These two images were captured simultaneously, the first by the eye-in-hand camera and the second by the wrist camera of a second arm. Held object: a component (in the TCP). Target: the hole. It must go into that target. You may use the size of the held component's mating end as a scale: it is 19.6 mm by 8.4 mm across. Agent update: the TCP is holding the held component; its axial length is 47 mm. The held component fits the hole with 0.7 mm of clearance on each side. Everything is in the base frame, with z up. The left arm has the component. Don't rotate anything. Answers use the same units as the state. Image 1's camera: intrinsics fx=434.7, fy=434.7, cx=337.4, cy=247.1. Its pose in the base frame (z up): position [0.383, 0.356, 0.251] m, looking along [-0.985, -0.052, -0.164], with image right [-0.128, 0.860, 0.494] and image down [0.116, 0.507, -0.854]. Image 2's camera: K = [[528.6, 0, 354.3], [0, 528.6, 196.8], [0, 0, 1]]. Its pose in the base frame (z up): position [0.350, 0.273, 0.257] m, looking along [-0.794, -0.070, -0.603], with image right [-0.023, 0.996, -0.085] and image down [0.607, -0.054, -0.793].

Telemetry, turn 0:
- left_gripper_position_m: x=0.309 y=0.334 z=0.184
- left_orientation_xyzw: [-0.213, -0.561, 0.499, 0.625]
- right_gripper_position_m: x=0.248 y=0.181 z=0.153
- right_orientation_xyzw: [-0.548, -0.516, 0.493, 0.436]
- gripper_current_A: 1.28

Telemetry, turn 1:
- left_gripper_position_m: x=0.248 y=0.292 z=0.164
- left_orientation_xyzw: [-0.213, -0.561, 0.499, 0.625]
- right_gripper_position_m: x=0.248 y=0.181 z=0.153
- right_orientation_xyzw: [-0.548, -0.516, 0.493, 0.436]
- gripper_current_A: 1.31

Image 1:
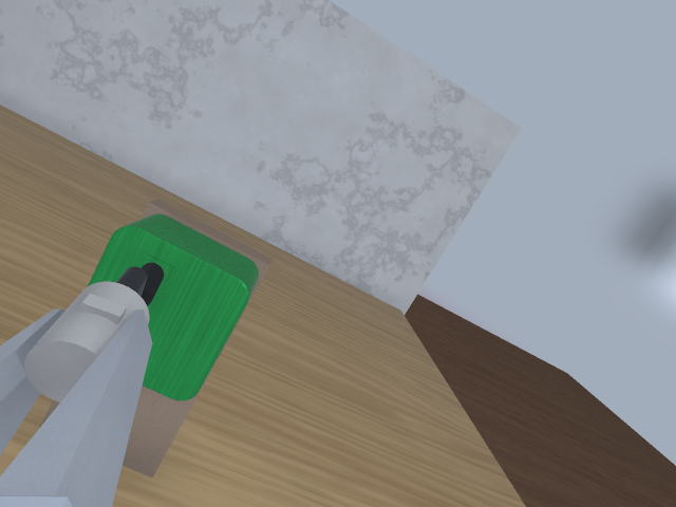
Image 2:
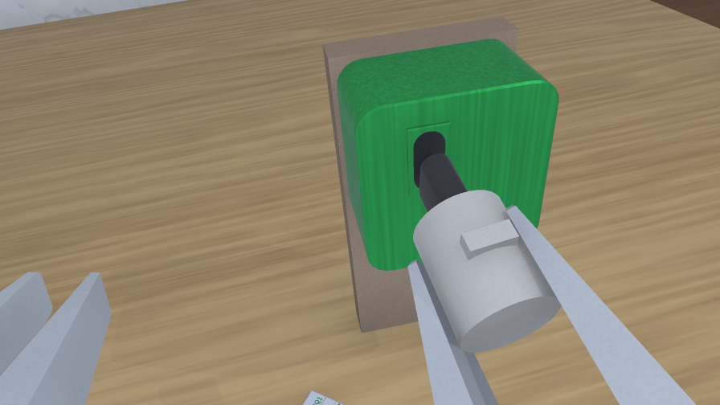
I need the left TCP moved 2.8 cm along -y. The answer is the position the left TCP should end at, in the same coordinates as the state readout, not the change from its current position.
x=0.248 y=0.264 z=0.164
